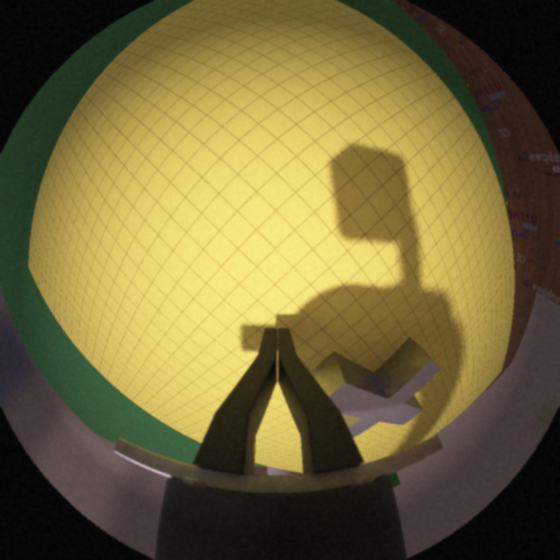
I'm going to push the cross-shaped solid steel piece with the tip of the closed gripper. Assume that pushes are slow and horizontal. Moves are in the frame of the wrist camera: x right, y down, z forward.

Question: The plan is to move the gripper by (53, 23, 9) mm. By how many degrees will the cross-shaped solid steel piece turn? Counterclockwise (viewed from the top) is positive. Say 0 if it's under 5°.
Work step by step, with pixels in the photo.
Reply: The push goes from (277, 344) to (367, 370).
In the photo, it goes mostly right.
The center of mass is at (377, 398).
The push's line passes above the center of mass.
Pushing right, above the center of mass, turns it clockwise.
Answer: -10
